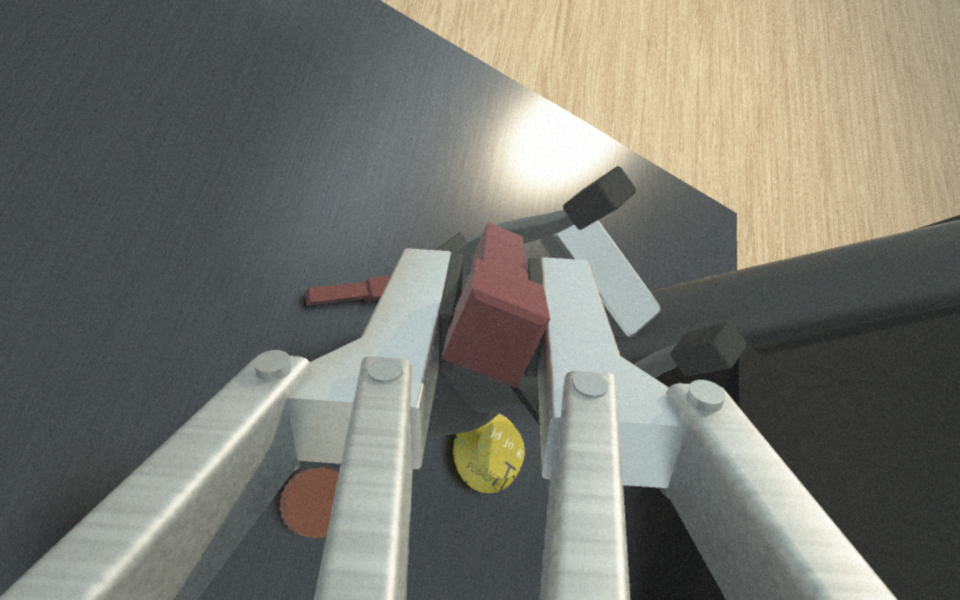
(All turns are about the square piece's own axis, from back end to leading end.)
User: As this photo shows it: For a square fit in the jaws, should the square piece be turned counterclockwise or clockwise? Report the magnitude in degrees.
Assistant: Counterclockwise, 19.4 degrees
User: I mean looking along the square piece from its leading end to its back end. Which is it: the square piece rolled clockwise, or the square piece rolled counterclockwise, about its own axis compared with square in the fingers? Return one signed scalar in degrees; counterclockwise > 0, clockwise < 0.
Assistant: 19.4
